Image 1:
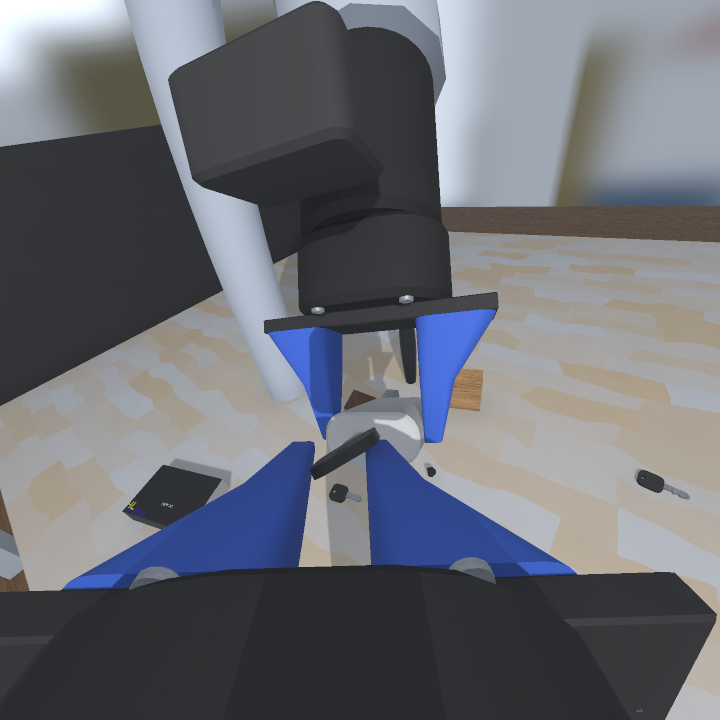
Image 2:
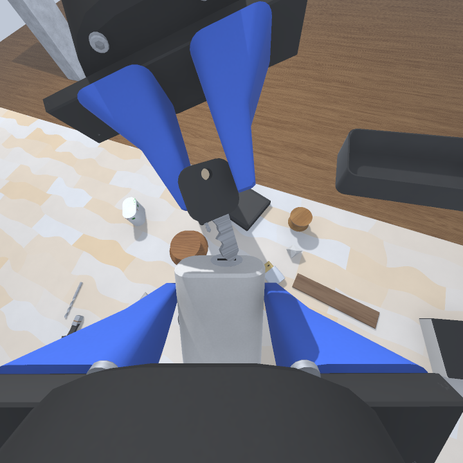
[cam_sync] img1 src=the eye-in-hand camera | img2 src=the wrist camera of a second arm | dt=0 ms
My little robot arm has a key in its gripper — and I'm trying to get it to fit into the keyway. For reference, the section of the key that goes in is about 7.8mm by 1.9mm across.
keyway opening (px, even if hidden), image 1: (363, 449)
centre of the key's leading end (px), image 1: (356, 437)
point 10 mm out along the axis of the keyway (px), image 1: (354, 456)
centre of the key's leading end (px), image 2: (231, 259)
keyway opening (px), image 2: (226, 259)
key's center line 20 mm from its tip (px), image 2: (217, 213)
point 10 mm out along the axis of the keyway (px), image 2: (226, 237)
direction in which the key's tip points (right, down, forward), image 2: [0.26, 0.90, 0.35]
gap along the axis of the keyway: 2.0 mm
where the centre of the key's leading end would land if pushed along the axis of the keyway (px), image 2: (231, 264)
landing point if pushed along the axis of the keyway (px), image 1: (357, 436)
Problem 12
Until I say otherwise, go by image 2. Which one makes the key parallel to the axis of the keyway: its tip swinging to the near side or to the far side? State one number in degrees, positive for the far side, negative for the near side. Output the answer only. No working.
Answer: -5
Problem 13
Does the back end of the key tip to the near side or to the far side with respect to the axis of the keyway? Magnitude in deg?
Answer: 5° to the near side
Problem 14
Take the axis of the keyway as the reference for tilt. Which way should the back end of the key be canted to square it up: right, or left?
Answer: It should be canted right.
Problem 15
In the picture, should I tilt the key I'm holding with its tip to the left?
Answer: Yes
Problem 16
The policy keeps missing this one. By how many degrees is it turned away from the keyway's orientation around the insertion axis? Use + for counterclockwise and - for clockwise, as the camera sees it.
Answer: 28°
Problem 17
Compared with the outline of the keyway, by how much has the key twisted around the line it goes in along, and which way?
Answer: Anticlockwise, 28°.
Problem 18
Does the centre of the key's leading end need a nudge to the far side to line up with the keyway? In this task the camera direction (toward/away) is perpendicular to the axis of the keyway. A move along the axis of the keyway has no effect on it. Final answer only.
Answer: yes
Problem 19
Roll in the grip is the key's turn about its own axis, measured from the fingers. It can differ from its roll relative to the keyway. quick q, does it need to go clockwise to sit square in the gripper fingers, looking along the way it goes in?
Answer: yes
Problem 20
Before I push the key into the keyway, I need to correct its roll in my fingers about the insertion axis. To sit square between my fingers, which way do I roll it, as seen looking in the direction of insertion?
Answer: Clockwise
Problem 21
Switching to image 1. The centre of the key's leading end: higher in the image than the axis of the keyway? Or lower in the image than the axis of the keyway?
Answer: higher
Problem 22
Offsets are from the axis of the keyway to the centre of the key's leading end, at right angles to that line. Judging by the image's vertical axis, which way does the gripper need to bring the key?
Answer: Down
